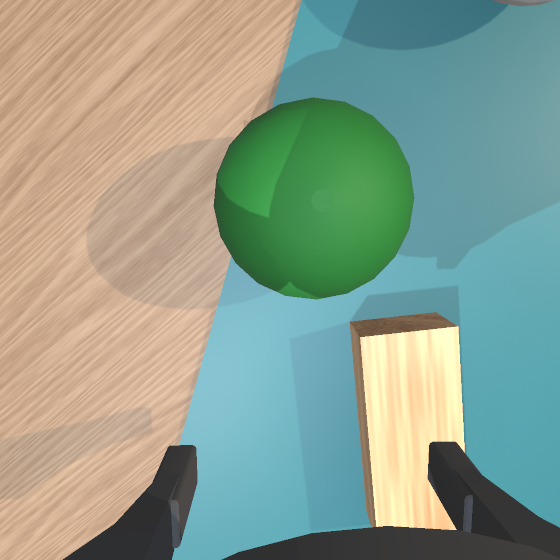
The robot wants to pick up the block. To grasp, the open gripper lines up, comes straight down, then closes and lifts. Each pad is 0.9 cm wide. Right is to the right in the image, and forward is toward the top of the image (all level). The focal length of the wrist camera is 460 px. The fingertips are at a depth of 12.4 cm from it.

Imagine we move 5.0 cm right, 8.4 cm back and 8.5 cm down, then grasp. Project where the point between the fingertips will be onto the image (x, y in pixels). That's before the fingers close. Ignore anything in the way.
(399, 527)

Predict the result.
A finger catches its edge, and pushes it aside.

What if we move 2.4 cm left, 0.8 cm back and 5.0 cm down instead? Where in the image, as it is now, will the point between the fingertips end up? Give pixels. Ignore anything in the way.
(237, 411)

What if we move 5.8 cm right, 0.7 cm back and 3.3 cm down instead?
(473, 427)

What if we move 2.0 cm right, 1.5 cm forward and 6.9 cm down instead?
(348, 337)

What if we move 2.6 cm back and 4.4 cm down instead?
(300, 463)
